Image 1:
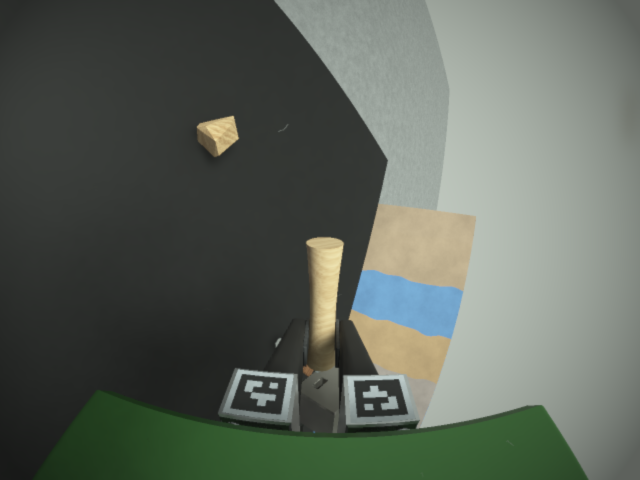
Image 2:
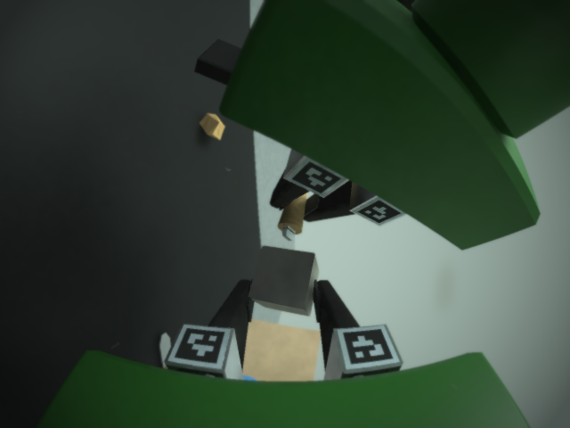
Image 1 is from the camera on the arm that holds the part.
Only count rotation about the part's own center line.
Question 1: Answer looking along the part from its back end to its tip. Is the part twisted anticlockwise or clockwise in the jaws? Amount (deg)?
30° anticlockwise
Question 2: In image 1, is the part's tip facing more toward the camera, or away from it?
away
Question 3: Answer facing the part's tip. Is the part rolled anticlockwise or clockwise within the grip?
clockwise
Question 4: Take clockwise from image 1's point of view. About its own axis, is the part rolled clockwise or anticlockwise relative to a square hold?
anticlockwise
